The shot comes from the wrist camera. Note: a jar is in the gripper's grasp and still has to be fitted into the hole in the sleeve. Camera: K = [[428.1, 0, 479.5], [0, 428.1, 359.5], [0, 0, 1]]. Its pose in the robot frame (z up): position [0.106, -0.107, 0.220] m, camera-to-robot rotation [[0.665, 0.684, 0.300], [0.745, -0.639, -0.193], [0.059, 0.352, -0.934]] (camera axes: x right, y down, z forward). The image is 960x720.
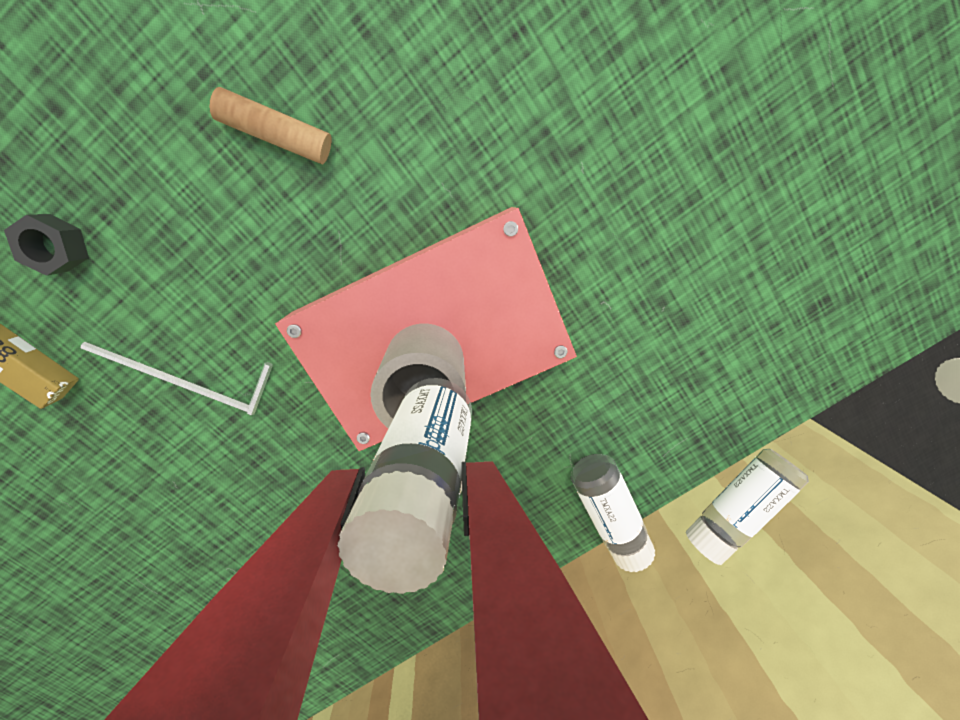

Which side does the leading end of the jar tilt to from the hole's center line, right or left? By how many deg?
6.5° right
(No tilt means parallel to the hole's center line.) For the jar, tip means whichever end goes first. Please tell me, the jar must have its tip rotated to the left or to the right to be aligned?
To the left.
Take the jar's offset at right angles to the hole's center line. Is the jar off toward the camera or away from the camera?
away from the camera
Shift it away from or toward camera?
Toward
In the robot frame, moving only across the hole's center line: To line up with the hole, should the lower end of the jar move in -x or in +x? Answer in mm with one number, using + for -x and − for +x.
7
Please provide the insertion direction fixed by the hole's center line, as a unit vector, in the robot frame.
[0.00, 0.00, -1.00]
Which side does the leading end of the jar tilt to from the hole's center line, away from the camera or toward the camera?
toward
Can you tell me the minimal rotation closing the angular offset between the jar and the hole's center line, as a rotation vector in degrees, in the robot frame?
[-6, 4, 0]
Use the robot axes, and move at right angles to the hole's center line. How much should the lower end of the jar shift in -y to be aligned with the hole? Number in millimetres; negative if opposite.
3
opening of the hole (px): [418, 397]
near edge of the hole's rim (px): [422, 364]
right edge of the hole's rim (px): [454, 401]
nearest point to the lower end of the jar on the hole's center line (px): [418, 399]
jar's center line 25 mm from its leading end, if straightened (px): [435, 447]
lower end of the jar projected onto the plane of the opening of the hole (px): [438, 405]
